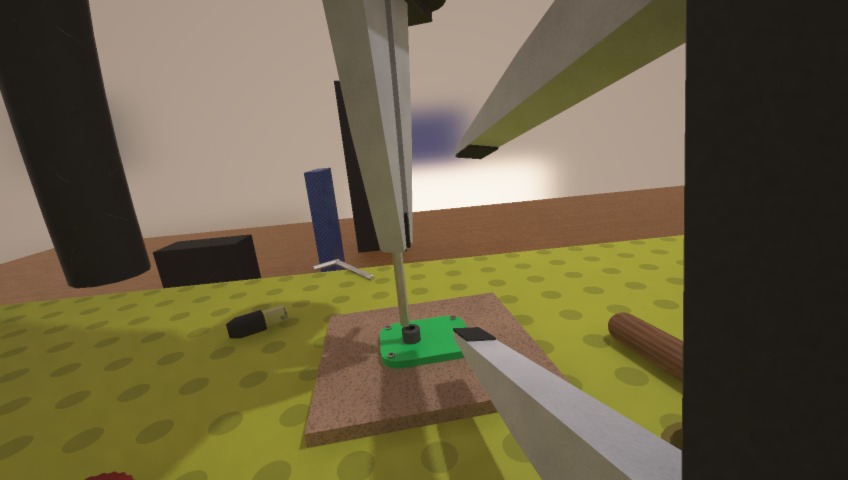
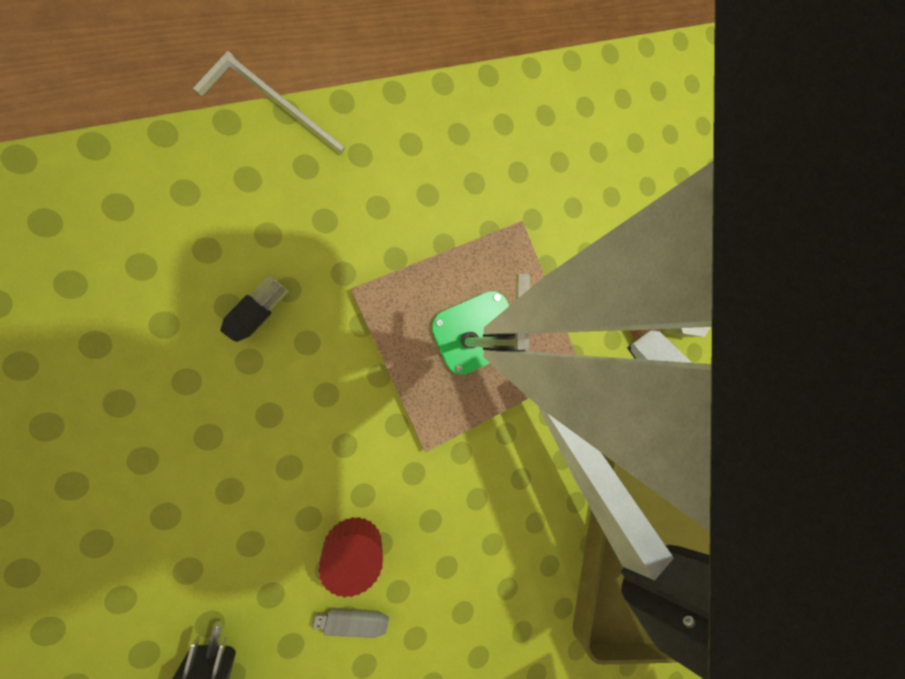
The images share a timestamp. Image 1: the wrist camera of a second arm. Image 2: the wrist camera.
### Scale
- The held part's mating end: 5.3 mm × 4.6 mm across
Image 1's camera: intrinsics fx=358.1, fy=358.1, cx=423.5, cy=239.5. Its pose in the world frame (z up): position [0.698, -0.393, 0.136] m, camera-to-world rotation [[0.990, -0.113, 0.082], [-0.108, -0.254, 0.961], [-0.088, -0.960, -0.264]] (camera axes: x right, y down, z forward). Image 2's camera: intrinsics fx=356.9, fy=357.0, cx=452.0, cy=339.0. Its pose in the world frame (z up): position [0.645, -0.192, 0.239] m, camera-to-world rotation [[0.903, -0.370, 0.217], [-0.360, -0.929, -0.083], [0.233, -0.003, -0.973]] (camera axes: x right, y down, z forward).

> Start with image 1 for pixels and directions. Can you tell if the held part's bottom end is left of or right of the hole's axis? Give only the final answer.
left

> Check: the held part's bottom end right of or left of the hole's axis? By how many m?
left, 0.0028 m

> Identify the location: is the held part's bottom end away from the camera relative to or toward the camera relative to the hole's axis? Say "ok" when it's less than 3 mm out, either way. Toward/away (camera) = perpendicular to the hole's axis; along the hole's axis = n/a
ok

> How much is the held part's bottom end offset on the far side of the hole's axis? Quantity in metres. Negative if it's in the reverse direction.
-0.0001
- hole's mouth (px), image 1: [410, 328]
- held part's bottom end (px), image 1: [405, 325]
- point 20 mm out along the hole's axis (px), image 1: [407, 294]
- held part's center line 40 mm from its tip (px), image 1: [397, 256]
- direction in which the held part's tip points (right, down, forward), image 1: [0.09, 0.96, 0.26]
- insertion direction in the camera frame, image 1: [0.09, 0.96, 0.26]
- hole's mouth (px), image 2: [471, 340]
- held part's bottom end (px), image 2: [468, 342]
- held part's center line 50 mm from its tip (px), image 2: [499, 342]
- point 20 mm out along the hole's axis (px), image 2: [482, 340]
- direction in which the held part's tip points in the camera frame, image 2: [-0.23, 0.00, 0.97]
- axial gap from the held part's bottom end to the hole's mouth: 0.0021 m
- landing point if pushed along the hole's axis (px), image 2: [467, 342]
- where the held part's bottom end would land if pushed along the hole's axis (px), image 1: [405, 328]
